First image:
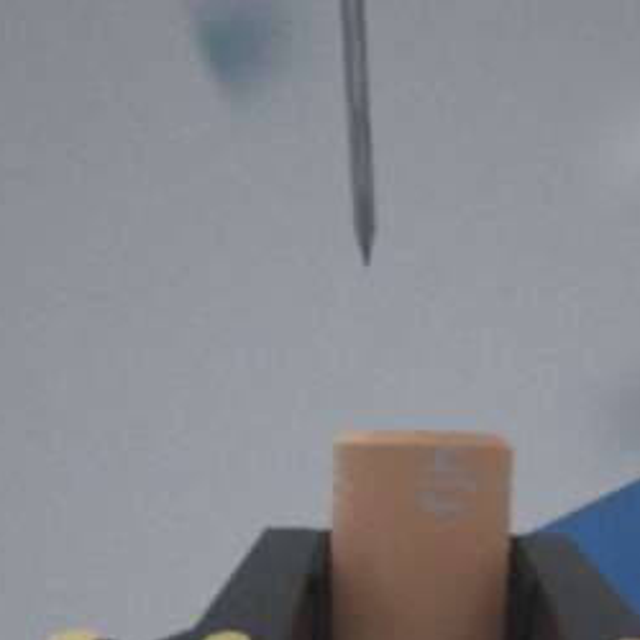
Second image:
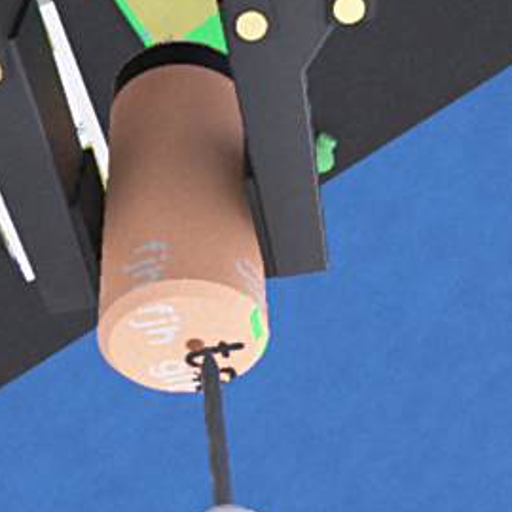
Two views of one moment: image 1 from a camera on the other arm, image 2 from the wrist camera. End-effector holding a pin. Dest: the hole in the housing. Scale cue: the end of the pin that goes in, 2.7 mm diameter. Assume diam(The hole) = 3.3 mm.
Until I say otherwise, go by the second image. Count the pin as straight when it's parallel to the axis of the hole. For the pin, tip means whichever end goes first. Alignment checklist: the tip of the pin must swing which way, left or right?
right

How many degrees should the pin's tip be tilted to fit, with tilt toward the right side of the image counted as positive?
3.2°

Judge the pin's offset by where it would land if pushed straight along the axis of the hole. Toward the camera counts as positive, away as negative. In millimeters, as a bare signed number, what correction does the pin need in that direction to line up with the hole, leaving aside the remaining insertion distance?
-22

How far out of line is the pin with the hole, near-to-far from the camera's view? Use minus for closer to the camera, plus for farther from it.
-22 mm

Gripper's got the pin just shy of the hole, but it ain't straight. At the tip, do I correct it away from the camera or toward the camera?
Toward

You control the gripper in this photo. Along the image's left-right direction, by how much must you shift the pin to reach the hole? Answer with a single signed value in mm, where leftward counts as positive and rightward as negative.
+2 mm

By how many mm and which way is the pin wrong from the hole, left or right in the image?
2 mm right
